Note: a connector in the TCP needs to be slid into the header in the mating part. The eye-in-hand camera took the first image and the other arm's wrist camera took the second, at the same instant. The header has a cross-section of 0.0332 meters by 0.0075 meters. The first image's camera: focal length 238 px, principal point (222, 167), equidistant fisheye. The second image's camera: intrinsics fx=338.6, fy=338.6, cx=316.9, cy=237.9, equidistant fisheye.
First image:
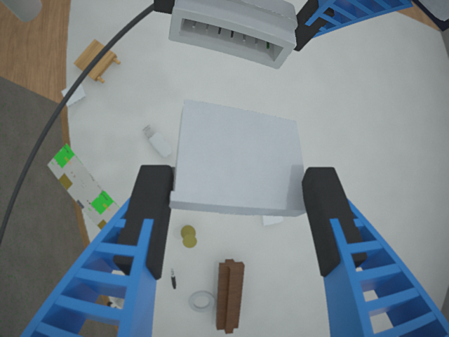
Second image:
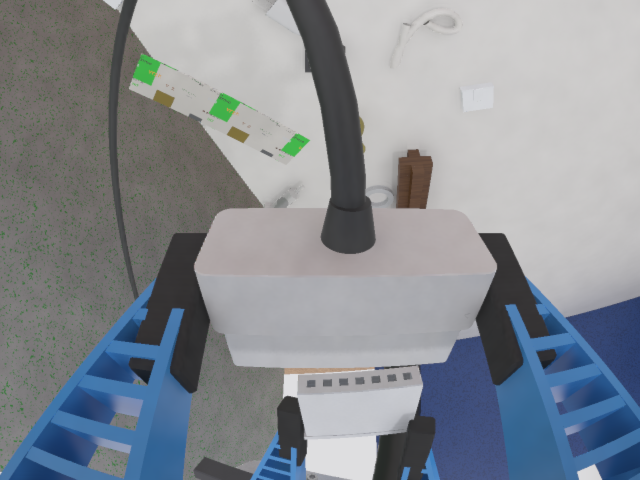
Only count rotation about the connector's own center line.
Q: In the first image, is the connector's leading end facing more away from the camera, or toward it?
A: Away

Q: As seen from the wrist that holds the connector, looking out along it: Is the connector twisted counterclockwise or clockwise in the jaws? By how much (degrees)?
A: Clockwise, 16°
